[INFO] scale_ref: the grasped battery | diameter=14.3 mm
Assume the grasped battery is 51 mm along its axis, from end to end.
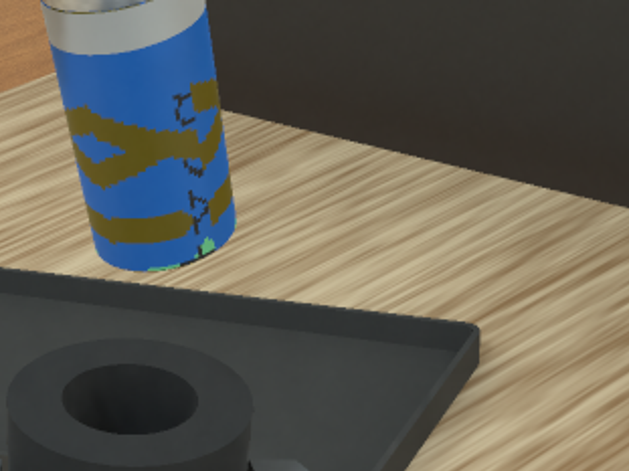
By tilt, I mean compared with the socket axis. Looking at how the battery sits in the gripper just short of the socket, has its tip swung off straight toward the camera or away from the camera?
Its tip has swung 5.8° away from the camera.
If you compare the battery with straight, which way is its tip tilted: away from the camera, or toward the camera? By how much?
Away from the camera, 5.8 degrees
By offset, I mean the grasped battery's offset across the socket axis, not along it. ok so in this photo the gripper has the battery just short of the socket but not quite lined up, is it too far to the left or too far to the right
too far to the right
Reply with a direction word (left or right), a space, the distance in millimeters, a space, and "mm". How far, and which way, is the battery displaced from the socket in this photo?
right 2.9 mm
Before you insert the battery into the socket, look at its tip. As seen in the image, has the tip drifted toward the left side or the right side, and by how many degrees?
The right side, 12.0 degrees
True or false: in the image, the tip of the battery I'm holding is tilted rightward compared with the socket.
True
